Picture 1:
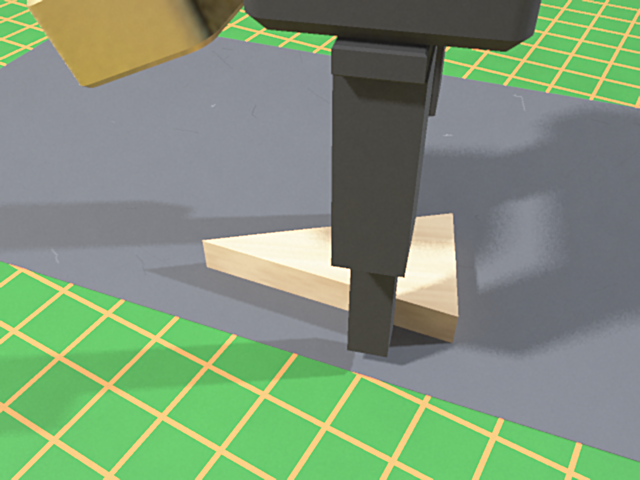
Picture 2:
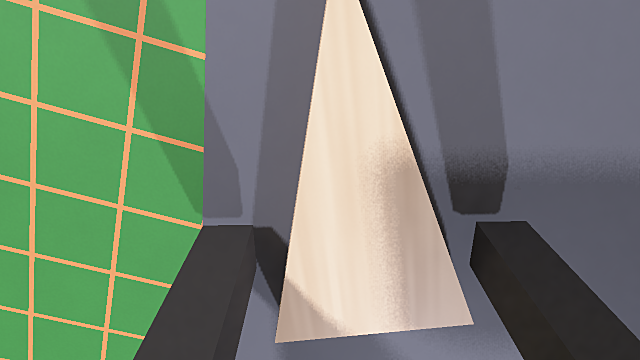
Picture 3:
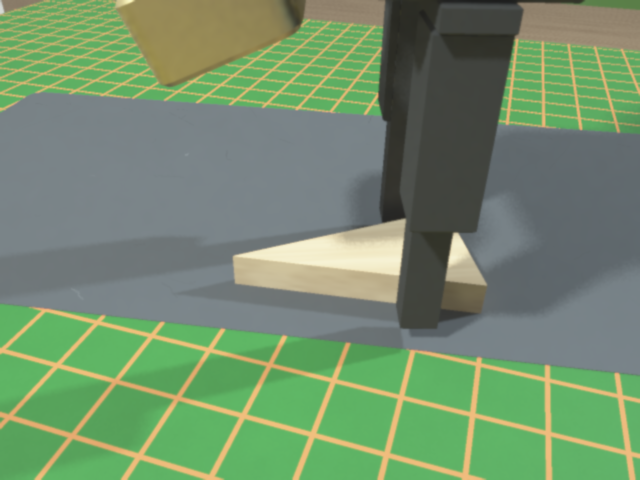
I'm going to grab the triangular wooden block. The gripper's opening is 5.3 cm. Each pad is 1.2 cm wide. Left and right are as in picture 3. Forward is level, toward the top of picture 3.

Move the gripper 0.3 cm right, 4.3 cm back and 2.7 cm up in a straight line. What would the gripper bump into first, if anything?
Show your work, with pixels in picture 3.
Path of the gripper's tip: (403, 263) to (440, 277)
Height above the table: 0.5 cm to 3.2 cm
After 0.6 cm, a finger hits the triangular wooden block at (414, 217).
Answer: The triangular wooden block
